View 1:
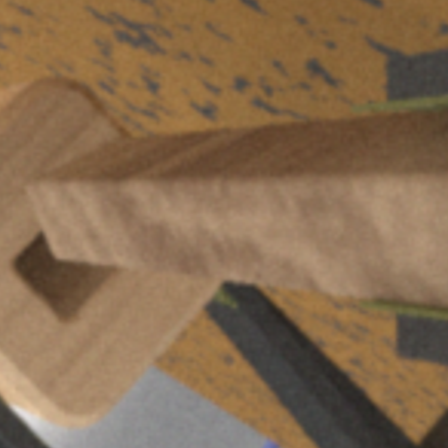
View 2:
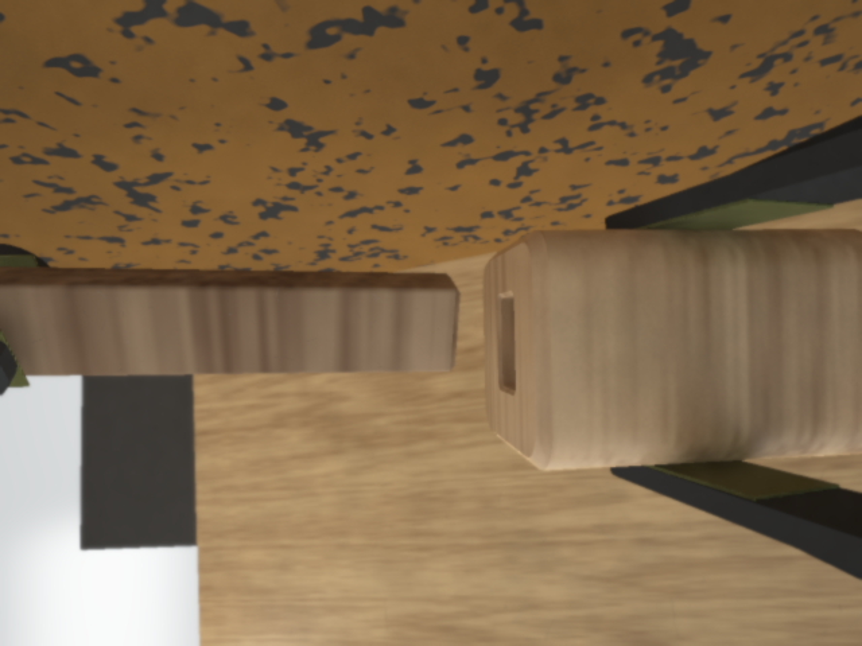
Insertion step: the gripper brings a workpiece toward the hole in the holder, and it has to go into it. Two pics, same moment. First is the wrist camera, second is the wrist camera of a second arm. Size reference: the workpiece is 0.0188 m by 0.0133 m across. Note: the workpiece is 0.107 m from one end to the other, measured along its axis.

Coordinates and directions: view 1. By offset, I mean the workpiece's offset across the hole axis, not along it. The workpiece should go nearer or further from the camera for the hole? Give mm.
Further, 2 mm.

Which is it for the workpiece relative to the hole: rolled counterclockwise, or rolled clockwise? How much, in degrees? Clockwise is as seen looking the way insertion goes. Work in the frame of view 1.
Clockwise, 22 degrees

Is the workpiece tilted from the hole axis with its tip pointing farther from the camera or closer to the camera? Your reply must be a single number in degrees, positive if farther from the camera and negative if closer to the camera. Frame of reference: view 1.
-3

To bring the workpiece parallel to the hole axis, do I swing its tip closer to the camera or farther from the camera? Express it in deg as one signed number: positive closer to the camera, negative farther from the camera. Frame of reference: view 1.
-3

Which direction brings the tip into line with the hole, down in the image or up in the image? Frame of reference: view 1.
Down

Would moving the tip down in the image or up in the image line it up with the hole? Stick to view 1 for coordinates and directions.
Down

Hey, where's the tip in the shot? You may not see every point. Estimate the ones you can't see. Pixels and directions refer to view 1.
x=89, y=197

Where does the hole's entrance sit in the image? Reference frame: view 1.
x=79, y=251

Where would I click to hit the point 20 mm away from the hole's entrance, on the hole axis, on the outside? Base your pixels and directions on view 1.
x=126, y=255

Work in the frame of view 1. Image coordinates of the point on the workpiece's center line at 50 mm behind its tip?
x=252, y=199

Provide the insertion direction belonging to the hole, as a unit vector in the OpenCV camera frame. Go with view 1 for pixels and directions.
[-0.28, 0.04, 0.96]

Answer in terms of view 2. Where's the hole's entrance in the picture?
x=505, y=342

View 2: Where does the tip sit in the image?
x=453, y=321

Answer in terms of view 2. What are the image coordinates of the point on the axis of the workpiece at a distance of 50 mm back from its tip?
x=214, y=321

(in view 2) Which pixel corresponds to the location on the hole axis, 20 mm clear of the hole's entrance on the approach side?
x=409, y=345

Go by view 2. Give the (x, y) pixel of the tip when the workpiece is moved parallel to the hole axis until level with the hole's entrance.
x=497, y=320

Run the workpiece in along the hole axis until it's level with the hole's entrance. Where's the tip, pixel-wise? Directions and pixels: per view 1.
x=67, y=198
